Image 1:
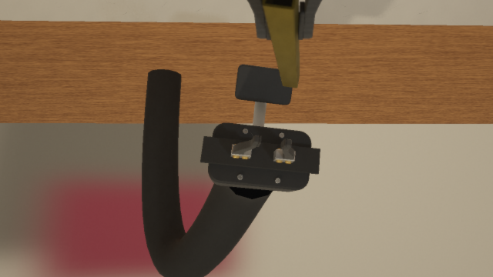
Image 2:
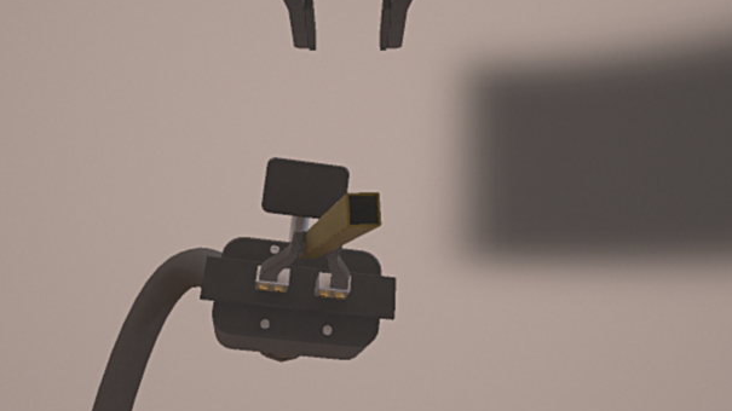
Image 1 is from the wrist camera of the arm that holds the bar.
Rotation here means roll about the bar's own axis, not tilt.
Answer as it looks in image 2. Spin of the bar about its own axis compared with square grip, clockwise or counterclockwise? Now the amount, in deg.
counterclockwise, 9 degrees
